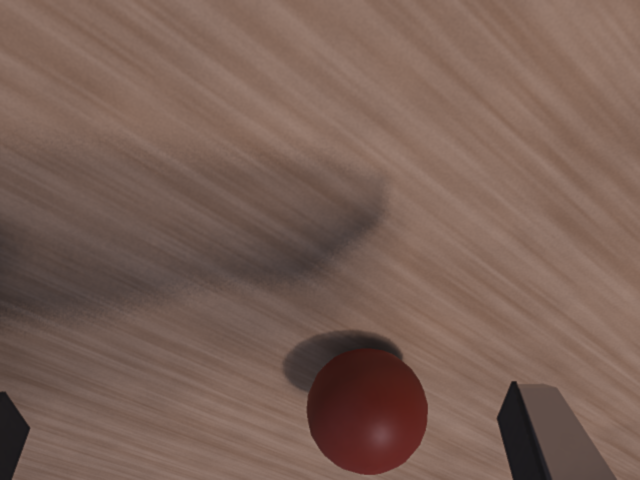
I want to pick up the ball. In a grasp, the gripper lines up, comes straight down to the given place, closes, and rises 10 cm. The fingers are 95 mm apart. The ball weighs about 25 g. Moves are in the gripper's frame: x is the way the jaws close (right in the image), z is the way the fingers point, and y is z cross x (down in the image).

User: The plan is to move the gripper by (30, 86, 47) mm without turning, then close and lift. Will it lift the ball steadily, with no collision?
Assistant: Yes.
